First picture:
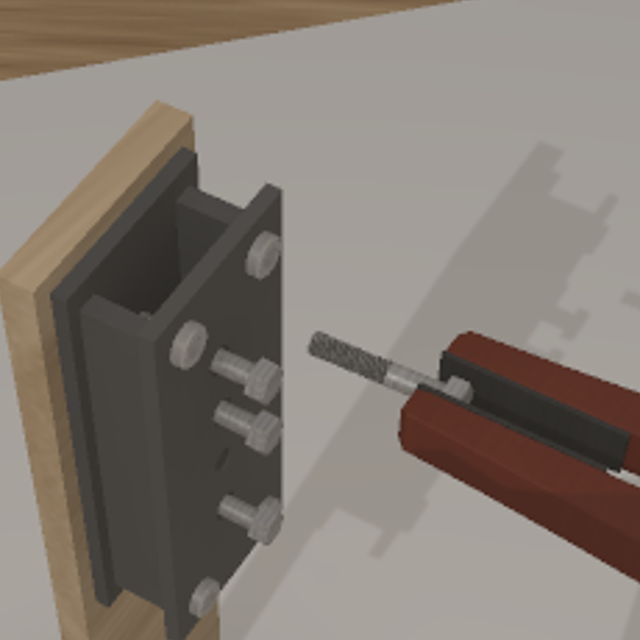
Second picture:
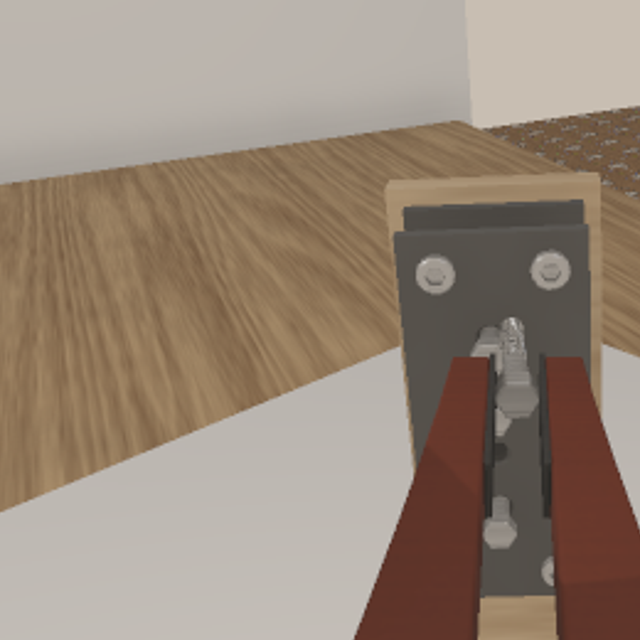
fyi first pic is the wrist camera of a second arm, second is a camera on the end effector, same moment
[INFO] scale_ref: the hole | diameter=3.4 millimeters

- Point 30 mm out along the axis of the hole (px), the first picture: (431, 562)
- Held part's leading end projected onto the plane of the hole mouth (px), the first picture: (233, 306)
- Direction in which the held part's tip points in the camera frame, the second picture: [-0.04, -0.42, 0.91]
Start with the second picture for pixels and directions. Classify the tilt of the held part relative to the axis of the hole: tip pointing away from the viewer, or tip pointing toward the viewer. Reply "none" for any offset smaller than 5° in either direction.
none
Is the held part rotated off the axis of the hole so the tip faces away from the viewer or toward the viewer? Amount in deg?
0°
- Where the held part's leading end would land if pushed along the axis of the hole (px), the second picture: (512, 295)
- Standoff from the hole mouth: 0.011 m
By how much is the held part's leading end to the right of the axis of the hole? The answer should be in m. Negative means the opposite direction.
0.002
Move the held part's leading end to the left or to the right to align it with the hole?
Left
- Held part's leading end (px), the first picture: (312, 342)
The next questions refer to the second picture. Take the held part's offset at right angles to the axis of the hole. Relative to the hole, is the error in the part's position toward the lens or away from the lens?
Toward the lens
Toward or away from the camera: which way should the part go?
Away from the camera
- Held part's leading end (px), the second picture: (511, 327)
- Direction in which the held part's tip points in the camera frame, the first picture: [-0.85, -0.41, 0.32]
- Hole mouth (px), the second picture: (497, 453)
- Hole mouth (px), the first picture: (223, 460)
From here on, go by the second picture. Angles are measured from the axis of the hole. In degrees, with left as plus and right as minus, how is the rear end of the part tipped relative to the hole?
-2°
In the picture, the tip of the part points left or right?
left
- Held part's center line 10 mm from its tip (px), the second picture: (514, 362)
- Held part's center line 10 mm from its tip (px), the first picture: (390, 374)
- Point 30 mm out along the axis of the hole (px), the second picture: (492, 586)
